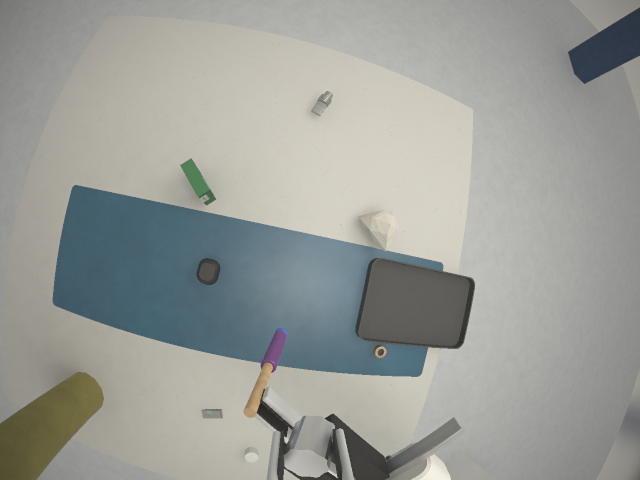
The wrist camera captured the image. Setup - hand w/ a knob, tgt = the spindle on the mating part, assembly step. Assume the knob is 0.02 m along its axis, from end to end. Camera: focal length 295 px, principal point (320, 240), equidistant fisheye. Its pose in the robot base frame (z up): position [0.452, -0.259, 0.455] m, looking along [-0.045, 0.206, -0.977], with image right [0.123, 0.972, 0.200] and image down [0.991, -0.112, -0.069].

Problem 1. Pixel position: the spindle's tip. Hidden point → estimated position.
(249, 413)
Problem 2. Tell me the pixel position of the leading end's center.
(315, 429)
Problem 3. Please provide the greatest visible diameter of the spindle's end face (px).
13 px
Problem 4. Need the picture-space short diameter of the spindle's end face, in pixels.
9 px
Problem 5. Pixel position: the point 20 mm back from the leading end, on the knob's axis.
(305, 463)
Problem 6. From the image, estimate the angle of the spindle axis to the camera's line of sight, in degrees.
39 deg
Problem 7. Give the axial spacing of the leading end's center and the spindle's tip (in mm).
1.7 mm
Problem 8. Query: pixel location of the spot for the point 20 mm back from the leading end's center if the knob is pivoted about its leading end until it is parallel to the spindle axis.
(313, 462)
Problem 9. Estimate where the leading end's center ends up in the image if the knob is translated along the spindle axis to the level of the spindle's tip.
(315, 427)
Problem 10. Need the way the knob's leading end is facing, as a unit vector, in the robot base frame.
[-0.14, 0.39, -0.91]
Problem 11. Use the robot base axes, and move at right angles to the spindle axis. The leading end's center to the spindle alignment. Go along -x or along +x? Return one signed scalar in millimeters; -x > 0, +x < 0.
9.4
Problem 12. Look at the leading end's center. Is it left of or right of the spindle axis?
right
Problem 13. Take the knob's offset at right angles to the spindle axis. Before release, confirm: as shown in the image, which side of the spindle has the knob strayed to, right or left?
Right
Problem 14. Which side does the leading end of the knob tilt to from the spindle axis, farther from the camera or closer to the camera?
closer
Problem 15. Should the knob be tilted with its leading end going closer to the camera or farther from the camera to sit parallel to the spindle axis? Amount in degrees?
farther, 6 deg
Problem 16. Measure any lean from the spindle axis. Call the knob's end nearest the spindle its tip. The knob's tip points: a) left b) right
b
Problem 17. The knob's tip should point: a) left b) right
a
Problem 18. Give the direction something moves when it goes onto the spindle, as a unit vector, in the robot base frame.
[-0.09, 0.23, -0.97]
